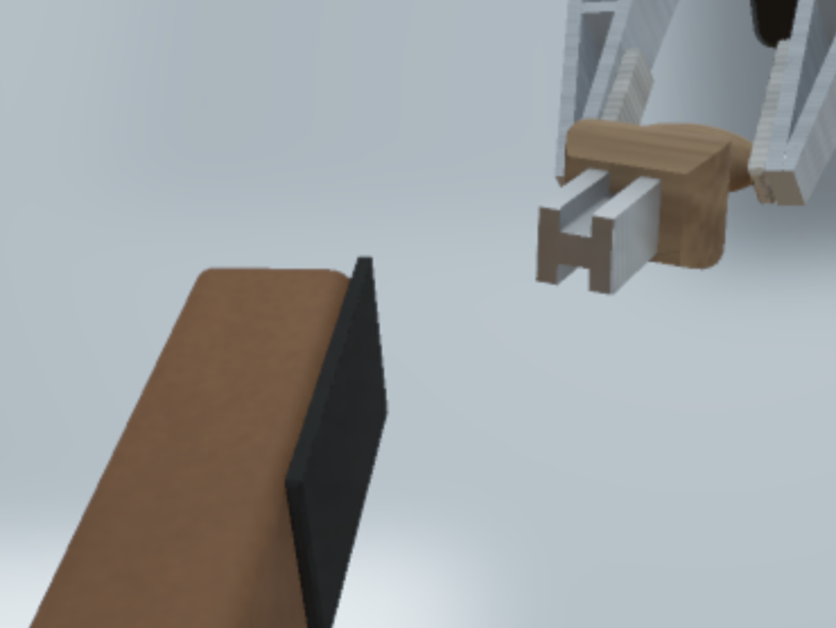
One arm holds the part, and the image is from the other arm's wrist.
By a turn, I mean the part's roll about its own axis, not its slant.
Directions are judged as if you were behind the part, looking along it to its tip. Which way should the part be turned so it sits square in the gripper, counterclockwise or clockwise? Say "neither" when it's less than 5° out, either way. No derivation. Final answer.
Clockwise

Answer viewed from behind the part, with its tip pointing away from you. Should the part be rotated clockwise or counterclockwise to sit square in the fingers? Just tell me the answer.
Clockwise

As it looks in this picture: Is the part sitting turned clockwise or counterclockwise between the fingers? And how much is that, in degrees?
10.5° clockwise
